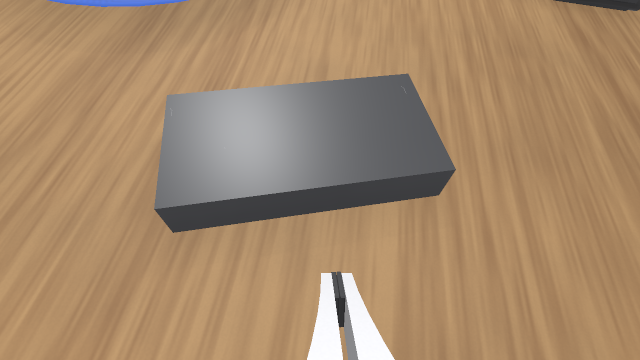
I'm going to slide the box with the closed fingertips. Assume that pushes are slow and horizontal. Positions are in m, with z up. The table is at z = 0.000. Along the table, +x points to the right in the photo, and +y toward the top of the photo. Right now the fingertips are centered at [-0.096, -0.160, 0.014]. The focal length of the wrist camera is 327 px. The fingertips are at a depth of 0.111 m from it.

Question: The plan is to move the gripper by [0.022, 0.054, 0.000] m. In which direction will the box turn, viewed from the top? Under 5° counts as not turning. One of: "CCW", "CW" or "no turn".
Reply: CCW

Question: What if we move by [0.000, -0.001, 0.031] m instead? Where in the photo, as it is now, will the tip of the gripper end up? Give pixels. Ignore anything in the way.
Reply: [344, 254]
